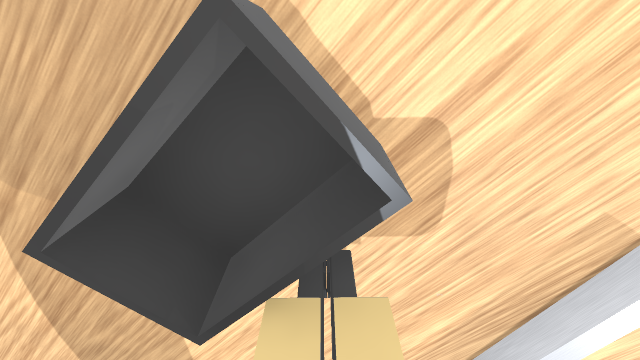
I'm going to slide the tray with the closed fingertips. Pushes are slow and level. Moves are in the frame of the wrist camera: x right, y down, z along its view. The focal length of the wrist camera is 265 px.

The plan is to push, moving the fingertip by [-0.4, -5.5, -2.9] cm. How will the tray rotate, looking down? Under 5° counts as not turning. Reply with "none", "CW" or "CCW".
CCW
